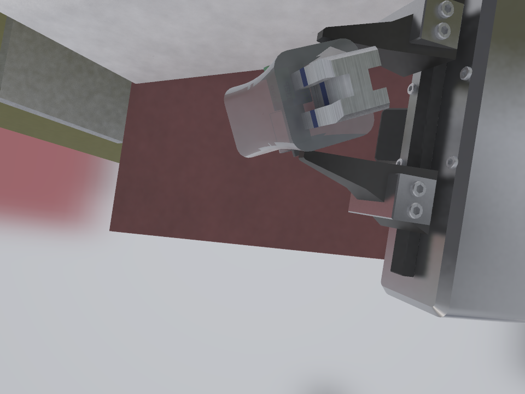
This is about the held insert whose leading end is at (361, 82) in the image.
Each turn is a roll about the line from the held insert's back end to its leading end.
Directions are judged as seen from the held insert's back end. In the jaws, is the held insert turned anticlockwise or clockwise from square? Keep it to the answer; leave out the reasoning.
Clockwise
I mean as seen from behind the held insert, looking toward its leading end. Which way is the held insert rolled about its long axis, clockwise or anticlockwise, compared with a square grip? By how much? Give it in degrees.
25 deg clockwise
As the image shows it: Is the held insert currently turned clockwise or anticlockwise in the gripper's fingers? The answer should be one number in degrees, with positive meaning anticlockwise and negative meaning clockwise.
25
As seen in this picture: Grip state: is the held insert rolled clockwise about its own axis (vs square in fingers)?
No
